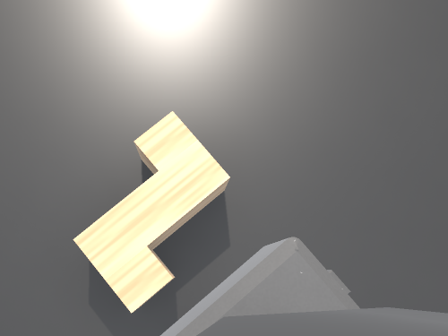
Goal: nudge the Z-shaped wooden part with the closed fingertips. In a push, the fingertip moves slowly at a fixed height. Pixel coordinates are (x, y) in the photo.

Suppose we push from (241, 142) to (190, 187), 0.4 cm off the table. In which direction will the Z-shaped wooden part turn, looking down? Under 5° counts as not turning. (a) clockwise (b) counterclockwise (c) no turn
c
